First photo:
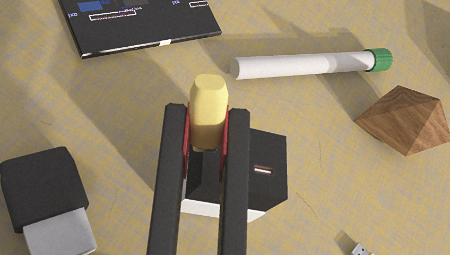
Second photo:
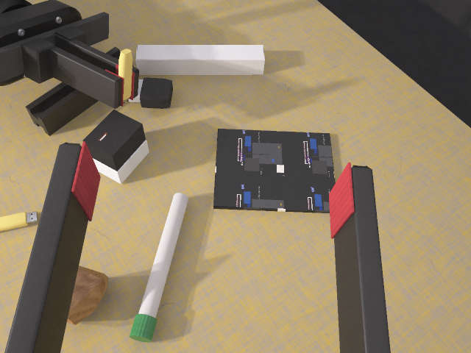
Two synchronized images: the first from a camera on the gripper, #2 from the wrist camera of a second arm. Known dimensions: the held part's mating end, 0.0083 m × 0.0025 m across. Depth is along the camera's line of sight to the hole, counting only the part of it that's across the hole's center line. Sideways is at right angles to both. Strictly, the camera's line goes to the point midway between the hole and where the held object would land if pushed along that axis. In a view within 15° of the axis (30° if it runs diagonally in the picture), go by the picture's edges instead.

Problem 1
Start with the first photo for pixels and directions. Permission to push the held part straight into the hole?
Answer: Not yet. Tilt the held part's back end 13 degrees toward the bottom of the picture and 12 degrees further from the camera, pivoting on its tip. Move the held part 1.95 cm toward the bottom of the picture and 1.78 cm further from the camera. Then push it straight in.
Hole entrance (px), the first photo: (263, 170)
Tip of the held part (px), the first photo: (204, 149)
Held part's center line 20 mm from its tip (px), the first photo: (206, 121)
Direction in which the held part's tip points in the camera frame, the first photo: [-0.07, 0.45, 0.89]
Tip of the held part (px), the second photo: (124, 105)
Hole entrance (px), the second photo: (102, 136)
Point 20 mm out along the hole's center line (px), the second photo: (96, 118)
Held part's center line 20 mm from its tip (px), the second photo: (125, 80)
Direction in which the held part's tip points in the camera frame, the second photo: [-0.19, 0.74, 0.64]
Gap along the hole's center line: 0.81 cm
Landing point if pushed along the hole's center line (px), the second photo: (125, 112)
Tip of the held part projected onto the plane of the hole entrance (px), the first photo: (197, 157)
